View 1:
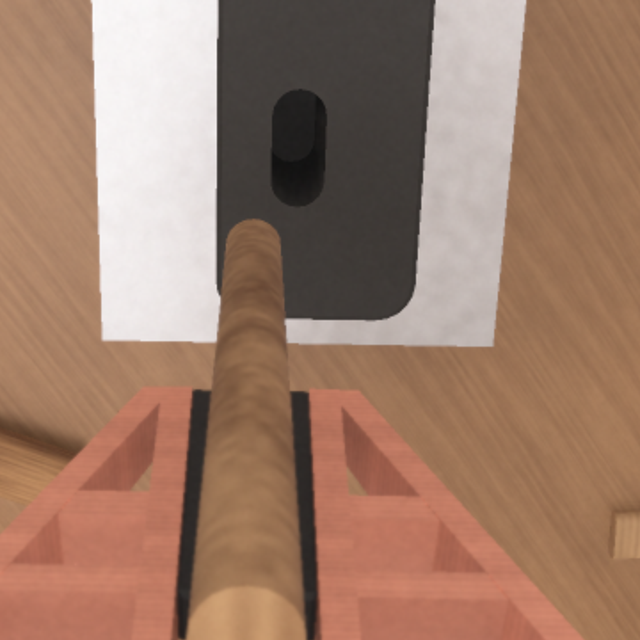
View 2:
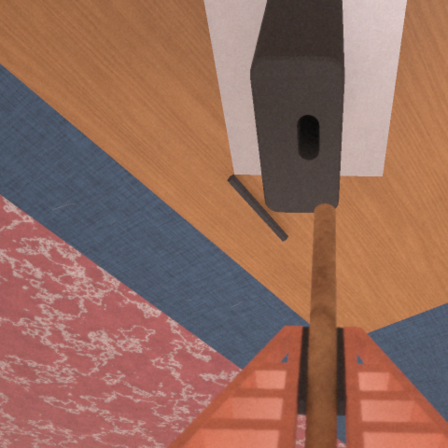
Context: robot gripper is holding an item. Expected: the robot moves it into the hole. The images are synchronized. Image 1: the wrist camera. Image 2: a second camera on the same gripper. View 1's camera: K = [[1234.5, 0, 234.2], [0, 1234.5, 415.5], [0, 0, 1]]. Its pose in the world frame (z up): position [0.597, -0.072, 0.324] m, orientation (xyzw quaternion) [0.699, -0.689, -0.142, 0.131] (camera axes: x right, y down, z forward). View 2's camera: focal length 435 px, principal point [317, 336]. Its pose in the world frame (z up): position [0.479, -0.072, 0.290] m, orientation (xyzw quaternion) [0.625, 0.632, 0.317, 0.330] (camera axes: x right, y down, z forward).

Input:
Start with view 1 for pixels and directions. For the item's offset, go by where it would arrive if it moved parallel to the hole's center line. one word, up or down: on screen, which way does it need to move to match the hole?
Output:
up
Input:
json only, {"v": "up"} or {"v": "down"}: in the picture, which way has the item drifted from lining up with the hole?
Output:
{"v": "down"}
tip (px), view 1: [252, 287]
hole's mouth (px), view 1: [298, 149]
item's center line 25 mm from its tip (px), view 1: [251, 366]
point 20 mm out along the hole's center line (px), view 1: [303, 176]
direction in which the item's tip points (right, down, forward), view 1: [0.02, -0.38, 0.93]
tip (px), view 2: [324, 226]
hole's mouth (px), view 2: [308, 138]
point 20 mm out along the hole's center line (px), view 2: [306, 171]
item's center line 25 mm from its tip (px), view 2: [323, 294]
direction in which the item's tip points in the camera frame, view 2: [0.02, -0.81, 0.58]
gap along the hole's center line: 5.34 cm
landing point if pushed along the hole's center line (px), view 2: [326, 123]
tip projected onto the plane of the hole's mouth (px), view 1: [254, 185]
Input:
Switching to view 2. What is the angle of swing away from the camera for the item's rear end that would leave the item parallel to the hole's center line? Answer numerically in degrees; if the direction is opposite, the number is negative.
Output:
0
